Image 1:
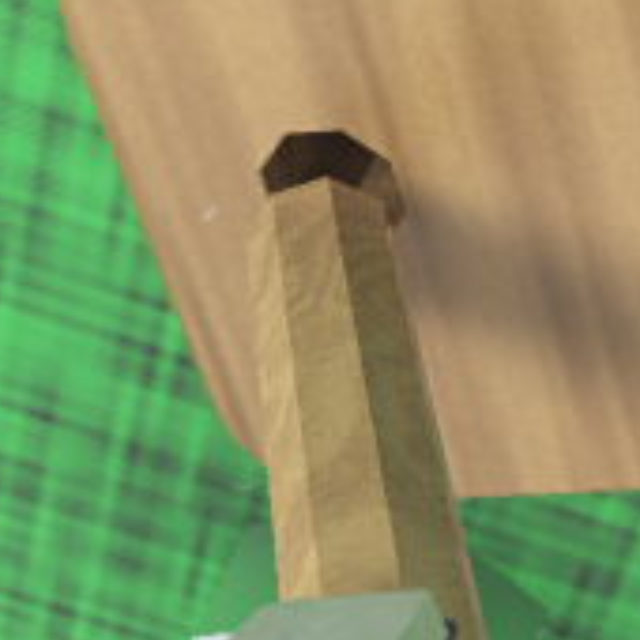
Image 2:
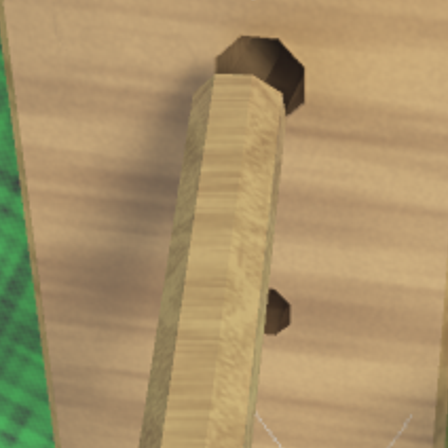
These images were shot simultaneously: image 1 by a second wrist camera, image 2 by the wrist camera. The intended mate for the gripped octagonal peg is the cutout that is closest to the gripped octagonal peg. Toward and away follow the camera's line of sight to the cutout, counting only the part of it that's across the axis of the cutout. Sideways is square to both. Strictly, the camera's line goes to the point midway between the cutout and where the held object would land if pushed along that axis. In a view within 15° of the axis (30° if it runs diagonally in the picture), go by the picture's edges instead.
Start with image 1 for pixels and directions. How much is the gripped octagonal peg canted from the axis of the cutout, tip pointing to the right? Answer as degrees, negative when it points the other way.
-14
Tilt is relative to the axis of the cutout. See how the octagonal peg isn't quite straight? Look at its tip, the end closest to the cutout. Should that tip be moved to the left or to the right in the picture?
Right
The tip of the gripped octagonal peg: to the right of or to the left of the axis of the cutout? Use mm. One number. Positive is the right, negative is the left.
1.1
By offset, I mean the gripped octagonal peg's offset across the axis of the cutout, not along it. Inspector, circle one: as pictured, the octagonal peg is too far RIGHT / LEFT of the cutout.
Right
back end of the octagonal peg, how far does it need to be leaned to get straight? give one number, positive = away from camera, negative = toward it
+20°
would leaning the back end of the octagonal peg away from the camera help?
yes
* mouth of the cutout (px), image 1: x=332, y=192
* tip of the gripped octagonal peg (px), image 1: x=322, y=243
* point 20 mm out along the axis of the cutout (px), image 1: x=242, y=354
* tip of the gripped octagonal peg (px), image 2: x=240, y=104
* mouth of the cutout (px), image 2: x=260, y=80
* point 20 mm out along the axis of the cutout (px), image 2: x=216, y=156
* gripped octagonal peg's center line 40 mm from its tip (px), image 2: x=200, y=416
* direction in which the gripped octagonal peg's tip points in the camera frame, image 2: [0.01, -0.86, 0.51]
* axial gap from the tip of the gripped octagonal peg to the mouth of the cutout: 5.4 mm
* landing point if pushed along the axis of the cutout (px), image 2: x=251, y=85
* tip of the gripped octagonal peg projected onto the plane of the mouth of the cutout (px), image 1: x=344, y=202
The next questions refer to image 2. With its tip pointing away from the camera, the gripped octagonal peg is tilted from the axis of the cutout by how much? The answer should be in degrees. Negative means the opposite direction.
-18
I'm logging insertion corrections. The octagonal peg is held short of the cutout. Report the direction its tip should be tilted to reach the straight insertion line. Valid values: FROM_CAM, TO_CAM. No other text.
FROM_CAM
